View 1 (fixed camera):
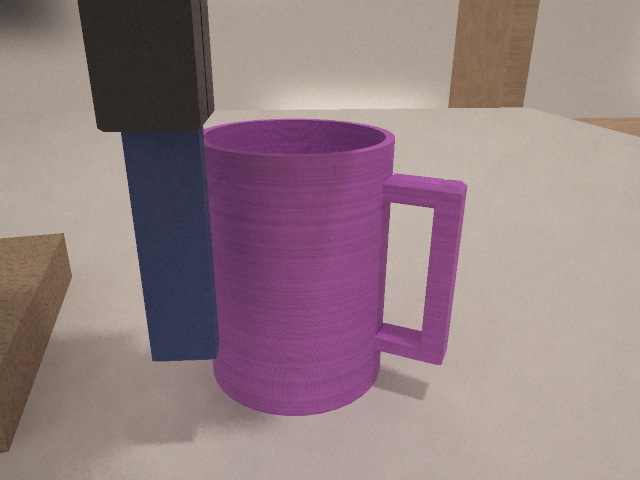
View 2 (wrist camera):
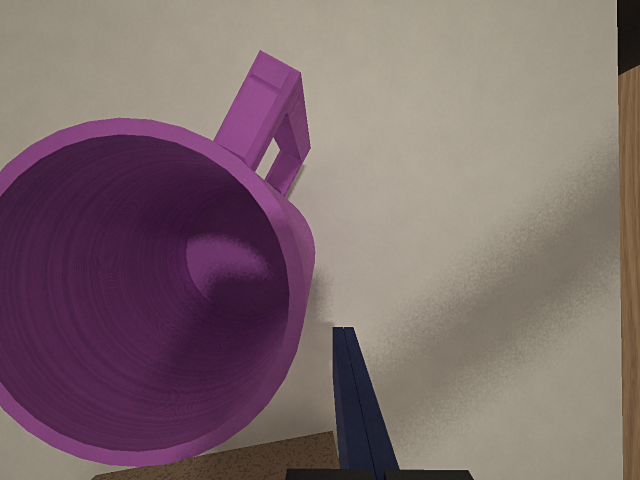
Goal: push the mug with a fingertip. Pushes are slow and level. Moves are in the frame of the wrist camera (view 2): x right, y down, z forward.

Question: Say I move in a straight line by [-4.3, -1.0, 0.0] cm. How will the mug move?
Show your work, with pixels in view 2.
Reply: The push goes from [342, 349] to [246, 326].
In view 2, it goes mostly left.
The center of mass is at [229, 250]. Projected to the push's height, it's at [233, 249].
The push's line passes below the center of mass.
Pushing left, below the center of mass, turns it clockwise.
Answer: It slides, and turns clockwise by about 20° (seen from above).

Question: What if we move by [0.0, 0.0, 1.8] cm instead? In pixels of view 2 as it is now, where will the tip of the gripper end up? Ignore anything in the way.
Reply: [339, 335]
